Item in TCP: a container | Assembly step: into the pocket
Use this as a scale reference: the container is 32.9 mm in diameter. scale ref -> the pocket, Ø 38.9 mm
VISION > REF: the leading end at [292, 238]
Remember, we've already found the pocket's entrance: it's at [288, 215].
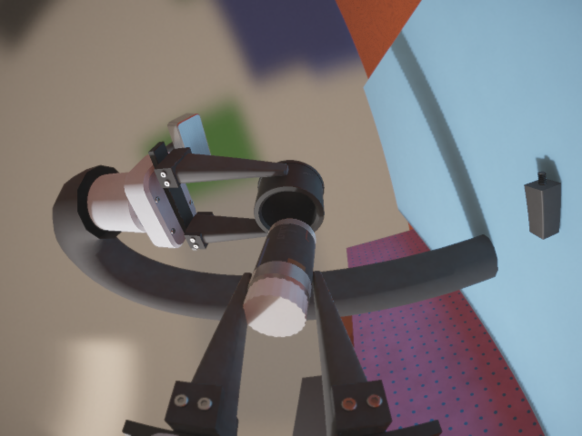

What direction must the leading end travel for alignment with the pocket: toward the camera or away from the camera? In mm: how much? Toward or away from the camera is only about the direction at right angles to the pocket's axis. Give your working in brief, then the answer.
Leading end at [292, 238], pocket at [288, 215]
Gap along the axis ≈ 13.8 mm
Pushed straight in, it lands at [292, 224]
Its miss has a component of 8.8 px away from the camera
Scale that way ≈ 1.05 px/mm
Offset = 8.8 / 1.05 = 8.4 mm
Final answer: 8.4 mm toward
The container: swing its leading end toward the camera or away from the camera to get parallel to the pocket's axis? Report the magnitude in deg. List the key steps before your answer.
If it were straight, the container would be seen about 46° from end-on
It's seen about 34° from end-on
Its tail end leans 46 - 34 = 12° toward the camera, so its leading end points away from the camera
Final answer: 12° toward
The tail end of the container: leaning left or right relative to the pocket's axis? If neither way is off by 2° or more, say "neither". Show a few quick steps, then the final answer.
Leading end at [292, 238]
50 mm back along its center line: [280, 288]
If it were straight, that would be at [288, 301]
The difference has a component of 8.9 px left
At about 1.83 px/mm, that's 8.9 / 1.83 = 4.9 mm
Its tail end leans asin(4.9 / 50) = 6° that way, so its leading end points right
Final answer: Left
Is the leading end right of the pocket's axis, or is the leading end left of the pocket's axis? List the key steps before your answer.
Leading end at [292, 238], pocket at [288, 215]
Gap along the axis ≈ 13.8 mm
Pushed straight in, it lands at [292, 224]
Its miss has a component of 4.5 px right
Scale that way ≈ 1.41 px/mm
Offset = 4.5 / 1.41 = 3.2 mm
Final answer: Right
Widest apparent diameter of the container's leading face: 42 px
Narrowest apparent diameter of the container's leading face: 35 px
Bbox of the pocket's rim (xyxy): [261, 192, 316, 235]
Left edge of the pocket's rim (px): [261, 213]
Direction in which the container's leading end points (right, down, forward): [0.13, -0.48, 0.87]
